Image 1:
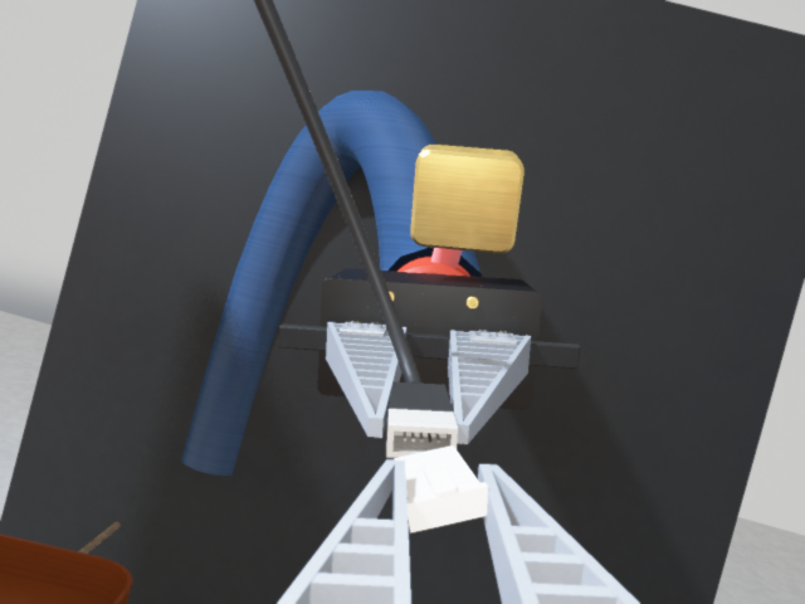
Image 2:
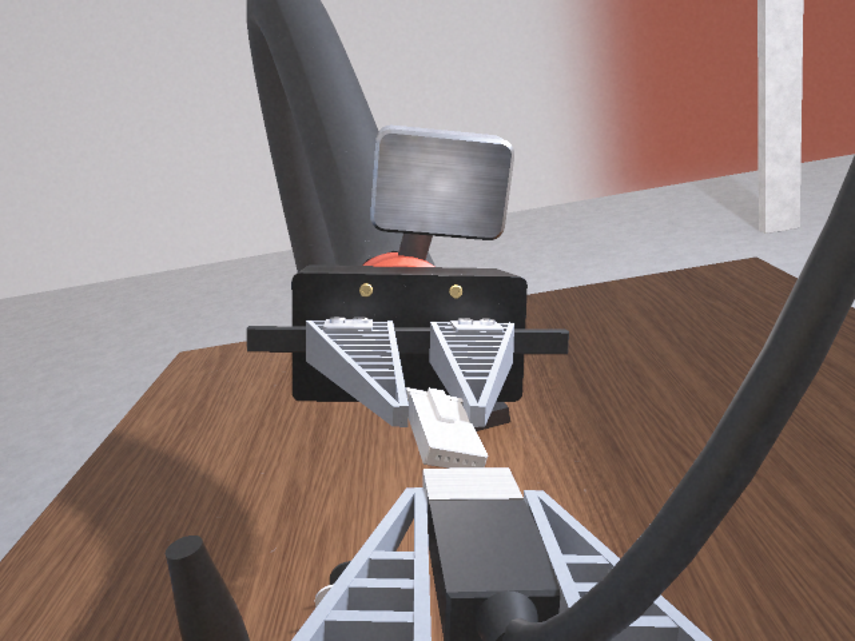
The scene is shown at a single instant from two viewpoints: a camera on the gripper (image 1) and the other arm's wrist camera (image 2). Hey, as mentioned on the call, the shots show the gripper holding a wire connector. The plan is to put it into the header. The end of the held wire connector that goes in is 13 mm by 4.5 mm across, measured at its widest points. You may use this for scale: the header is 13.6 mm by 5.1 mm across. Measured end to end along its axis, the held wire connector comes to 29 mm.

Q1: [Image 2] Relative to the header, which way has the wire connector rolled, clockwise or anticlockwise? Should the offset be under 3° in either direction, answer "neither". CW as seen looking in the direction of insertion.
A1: Anticlockwise
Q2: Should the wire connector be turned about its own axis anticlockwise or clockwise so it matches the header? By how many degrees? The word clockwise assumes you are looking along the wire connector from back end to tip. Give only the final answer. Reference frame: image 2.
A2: Clockwise, 14°
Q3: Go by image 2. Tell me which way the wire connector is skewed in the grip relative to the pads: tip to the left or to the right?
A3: Right
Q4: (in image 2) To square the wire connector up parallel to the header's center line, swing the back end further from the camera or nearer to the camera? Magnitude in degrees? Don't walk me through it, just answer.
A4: Further, 7°
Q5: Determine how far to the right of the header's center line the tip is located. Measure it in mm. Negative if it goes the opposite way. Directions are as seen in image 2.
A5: 0
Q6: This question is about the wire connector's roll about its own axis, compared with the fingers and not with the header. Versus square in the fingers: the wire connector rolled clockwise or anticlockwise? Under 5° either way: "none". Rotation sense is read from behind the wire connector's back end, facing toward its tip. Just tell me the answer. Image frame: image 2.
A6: Anticlockwise
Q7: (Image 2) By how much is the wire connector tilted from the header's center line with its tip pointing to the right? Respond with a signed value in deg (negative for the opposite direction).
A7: 3
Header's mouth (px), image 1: (422, 442)
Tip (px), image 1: (425, 461)
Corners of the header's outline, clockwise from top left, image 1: (393, 430), (451, 434), (450, 454), (392, 451)
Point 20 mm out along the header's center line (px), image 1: (426, 477)
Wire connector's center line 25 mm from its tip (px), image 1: (445, 501)
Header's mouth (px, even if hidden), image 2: (465, 487)
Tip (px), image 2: (456, 460)
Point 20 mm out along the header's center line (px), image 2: (452, 446)
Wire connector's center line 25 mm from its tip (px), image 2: (434, 408)
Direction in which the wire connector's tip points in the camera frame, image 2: [0.17, 0.31, -0.94]
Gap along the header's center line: 12 mm
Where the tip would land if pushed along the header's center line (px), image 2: (464, 486)
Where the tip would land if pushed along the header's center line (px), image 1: (423, 442)
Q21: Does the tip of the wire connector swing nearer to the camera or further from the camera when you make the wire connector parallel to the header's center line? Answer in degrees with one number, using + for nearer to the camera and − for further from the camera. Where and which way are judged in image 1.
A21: 5
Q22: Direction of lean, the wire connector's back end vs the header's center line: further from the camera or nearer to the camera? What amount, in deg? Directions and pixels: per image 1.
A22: Nearer, 5°
